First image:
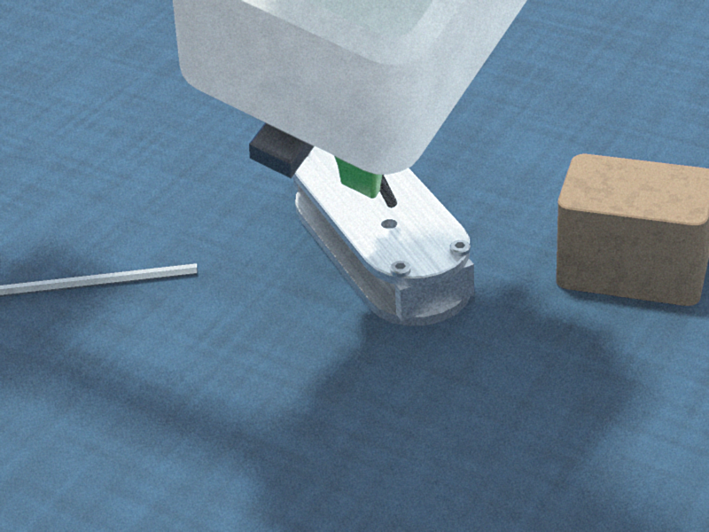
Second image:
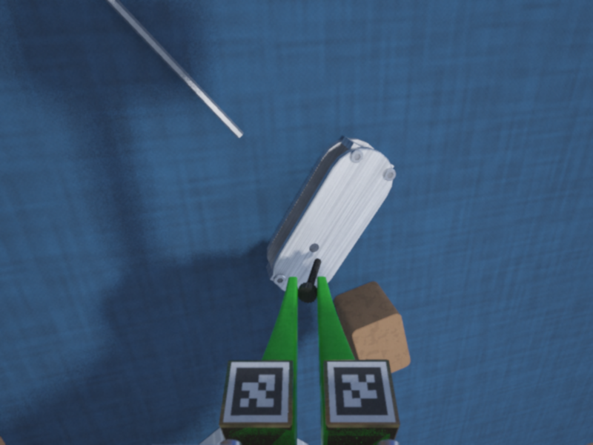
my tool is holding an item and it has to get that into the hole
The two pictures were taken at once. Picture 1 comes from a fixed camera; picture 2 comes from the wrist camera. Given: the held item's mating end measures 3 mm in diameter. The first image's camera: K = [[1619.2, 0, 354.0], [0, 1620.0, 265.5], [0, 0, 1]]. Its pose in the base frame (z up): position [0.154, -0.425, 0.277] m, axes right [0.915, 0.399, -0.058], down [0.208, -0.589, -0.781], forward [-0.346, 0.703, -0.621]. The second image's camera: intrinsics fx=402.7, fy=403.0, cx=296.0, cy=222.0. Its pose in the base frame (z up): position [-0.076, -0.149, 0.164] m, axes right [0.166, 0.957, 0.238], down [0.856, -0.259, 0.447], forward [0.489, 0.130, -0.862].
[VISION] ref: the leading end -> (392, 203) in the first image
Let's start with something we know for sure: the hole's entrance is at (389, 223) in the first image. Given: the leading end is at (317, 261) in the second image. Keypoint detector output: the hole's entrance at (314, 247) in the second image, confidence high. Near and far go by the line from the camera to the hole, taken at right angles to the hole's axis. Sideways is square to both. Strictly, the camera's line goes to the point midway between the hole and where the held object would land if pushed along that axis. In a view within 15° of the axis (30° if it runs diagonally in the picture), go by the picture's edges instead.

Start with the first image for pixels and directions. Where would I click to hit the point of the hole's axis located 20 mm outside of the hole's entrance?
(385, 159)
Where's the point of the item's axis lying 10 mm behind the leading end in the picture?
(382, 184)
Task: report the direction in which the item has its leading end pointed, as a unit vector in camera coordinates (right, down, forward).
[0.27, 0.43, 0.86]
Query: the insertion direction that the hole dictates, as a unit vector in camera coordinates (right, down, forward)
[0.06, 0.78, 0.62]
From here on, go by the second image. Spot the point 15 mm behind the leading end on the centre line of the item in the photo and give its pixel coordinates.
(310, 284)
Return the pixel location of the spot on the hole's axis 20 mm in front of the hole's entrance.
(329, 274)
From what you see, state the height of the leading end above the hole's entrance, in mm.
7.5
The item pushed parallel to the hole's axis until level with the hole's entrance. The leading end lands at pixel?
(312, 251)
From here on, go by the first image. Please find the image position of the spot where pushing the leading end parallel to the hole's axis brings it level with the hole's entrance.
(393, 226)
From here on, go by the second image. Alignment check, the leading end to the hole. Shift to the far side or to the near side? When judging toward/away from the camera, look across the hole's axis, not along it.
near side
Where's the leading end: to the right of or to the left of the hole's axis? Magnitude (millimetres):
1.2 mm left
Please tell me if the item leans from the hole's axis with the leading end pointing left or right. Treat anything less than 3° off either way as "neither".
right
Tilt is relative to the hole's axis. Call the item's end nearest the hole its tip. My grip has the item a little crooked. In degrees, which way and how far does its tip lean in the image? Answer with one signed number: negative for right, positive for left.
-25.6°
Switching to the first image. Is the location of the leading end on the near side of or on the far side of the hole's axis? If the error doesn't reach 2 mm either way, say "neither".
neither
